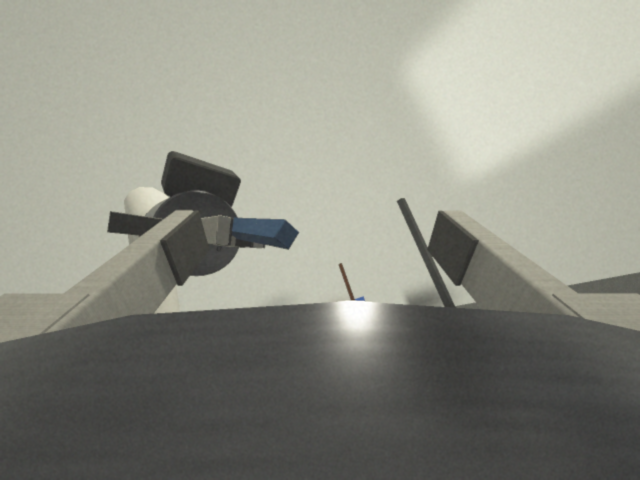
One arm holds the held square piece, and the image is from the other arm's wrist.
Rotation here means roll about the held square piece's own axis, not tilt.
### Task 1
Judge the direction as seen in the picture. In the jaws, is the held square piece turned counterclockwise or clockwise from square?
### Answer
Clockwise
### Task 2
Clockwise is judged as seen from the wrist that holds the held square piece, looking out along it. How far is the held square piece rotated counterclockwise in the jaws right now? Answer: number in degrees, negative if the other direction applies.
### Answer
28
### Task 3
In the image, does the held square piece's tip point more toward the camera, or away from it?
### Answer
Toward
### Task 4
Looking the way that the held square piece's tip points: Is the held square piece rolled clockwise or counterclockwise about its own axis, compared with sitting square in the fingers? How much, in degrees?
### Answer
Counterclockwise, 28°
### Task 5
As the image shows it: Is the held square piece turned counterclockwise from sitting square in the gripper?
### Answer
No
